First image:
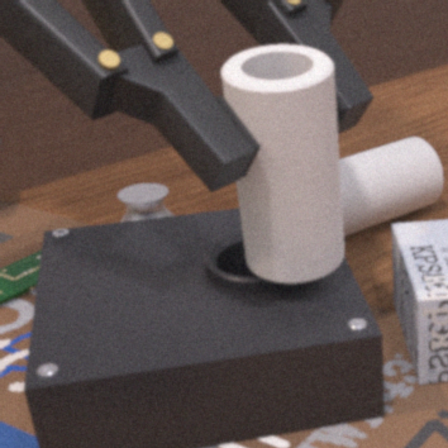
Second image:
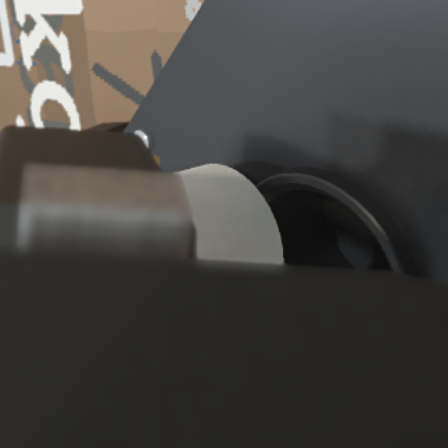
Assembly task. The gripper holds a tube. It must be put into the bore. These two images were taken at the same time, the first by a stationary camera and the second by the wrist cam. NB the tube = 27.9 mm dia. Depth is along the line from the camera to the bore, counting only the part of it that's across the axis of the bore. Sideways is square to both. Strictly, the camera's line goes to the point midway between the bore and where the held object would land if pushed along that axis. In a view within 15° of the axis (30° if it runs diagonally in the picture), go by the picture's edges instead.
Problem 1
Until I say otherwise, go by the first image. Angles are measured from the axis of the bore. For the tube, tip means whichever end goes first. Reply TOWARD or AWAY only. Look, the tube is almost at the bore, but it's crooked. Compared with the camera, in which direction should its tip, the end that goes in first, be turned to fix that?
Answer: TOWARD

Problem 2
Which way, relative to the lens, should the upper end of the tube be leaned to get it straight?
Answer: Away from the lens

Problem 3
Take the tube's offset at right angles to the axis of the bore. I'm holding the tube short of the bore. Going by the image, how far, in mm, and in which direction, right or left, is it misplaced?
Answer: 9.1 mm, right

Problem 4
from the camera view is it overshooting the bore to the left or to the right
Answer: to the right

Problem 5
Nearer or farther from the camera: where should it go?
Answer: farther
